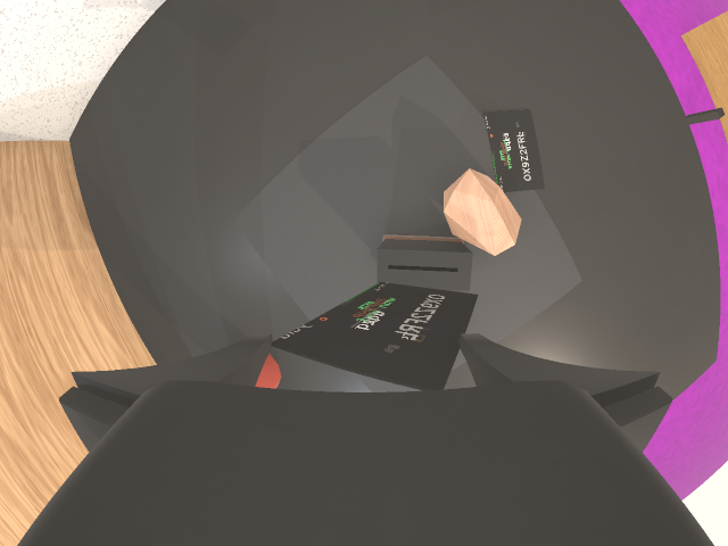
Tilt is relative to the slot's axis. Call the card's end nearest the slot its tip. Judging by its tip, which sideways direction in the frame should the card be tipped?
Left
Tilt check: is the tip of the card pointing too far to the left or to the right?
right
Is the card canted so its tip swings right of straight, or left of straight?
Right
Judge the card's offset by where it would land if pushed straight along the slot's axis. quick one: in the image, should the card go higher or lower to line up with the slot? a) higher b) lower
b
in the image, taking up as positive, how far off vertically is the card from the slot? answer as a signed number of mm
+8.0 mm
